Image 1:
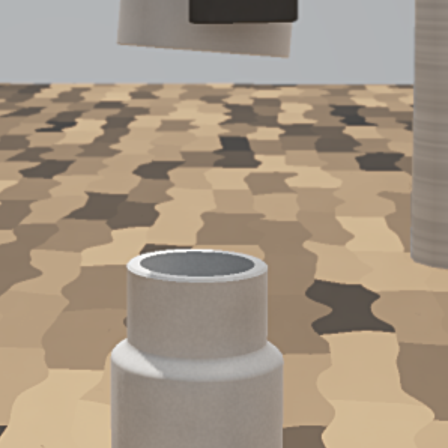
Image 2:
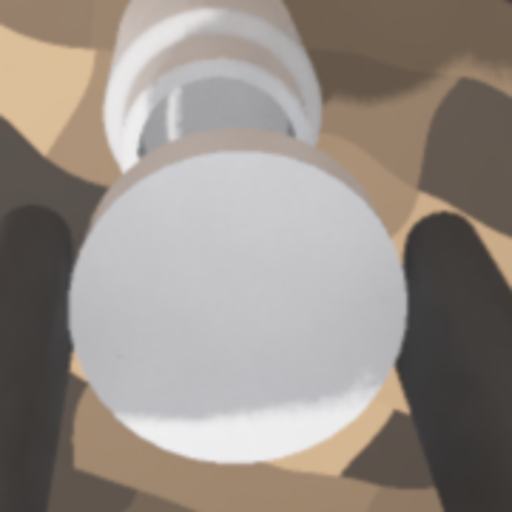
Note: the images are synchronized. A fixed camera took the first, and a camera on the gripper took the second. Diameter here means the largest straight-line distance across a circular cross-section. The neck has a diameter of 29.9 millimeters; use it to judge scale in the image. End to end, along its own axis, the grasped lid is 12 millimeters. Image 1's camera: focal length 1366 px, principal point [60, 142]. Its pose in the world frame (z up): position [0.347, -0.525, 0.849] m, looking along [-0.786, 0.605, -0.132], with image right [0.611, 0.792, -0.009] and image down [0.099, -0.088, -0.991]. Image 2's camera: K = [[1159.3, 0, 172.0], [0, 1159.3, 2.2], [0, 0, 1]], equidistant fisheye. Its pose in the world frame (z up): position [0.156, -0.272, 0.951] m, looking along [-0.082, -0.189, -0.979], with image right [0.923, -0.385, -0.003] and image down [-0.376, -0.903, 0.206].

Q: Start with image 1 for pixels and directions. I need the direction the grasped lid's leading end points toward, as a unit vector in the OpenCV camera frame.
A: [-0.08, 0.99, 0.08]
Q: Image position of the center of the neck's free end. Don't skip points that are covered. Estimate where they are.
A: [196, 263]
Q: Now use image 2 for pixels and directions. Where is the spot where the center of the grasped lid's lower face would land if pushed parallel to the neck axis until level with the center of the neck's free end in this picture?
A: [221, 149]
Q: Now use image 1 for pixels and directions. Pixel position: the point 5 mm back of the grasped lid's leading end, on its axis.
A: [204, 27]
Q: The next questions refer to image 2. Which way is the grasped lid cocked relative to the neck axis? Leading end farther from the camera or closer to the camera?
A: farther
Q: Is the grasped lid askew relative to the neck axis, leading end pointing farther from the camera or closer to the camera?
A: farther
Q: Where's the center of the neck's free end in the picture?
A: [217, 154]
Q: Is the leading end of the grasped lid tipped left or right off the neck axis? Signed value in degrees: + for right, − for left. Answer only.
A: 1
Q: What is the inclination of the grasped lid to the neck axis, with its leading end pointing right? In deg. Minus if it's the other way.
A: 1
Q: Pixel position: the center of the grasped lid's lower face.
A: [235, 277]
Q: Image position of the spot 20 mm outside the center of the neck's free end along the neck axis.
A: [222, 203]
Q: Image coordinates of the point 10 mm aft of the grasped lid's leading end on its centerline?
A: [238, 309]
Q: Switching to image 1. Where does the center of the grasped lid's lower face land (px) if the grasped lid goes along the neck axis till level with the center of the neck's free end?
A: [201, 263]
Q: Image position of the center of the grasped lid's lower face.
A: [202, 51]
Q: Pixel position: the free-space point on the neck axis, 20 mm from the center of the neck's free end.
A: [197, 170]
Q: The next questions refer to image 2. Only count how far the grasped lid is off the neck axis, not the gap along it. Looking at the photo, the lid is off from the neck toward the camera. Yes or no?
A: Yes
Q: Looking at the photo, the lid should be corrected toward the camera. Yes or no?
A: No
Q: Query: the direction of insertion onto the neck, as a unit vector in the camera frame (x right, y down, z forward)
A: [0.00, -0.21, 0.98]
